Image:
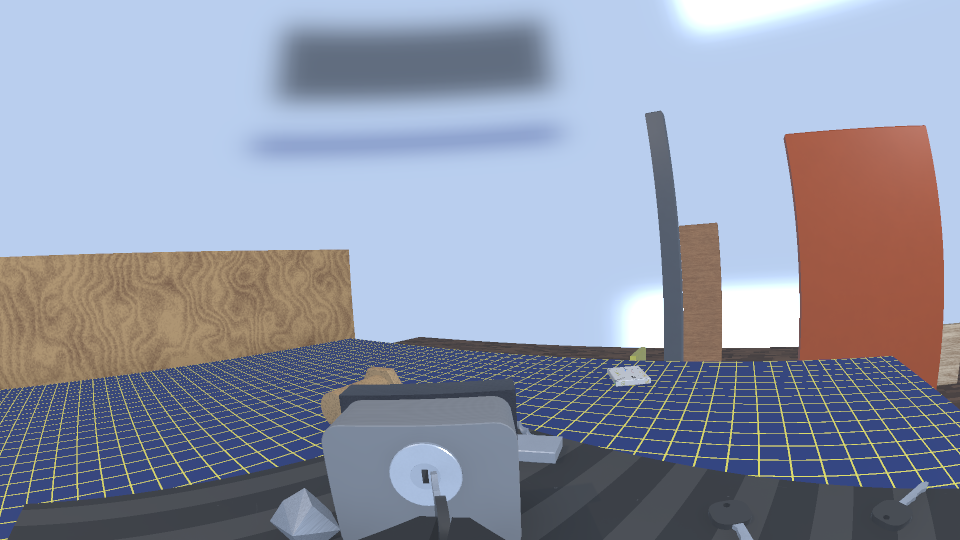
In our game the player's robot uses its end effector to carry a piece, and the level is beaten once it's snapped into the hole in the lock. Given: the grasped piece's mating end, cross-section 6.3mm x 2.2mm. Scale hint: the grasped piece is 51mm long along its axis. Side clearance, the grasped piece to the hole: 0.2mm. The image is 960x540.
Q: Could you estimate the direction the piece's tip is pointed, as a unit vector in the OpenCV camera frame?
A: [-0.17, 0.02, 0.99]
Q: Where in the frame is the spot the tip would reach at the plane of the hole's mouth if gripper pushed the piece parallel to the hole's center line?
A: [434, 471]
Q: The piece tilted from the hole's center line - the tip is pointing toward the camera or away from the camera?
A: Away
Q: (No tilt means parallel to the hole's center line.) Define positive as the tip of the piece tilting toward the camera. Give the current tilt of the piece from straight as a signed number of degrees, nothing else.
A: -4
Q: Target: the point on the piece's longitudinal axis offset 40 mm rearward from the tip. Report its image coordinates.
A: [442, 530]
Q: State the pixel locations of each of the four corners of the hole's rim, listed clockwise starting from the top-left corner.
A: [421, 469], [427, 469], [429, 483], [423, 483]
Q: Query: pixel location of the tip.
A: [433, 473]
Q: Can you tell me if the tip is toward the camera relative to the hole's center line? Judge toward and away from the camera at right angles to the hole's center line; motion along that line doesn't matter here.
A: Yes
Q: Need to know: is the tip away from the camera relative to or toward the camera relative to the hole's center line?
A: Toward
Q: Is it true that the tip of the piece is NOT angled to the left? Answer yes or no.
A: no
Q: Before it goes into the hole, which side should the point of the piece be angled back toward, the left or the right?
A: It should be angled back toward the right.
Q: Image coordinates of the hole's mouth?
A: [425, 476]
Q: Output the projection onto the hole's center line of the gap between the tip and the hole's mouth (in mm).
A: 1.9 mm
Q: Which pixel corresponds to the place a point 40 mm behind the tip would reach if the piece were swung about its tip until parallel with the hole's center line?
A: [420, 532]
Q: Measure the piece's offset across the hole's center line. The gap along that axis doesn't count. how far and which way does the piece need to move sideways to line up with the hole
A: 2.8 mm left
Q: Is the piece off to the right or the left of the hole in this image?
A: The right
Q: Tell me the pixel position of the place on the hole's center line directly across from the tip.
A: [424, 478]
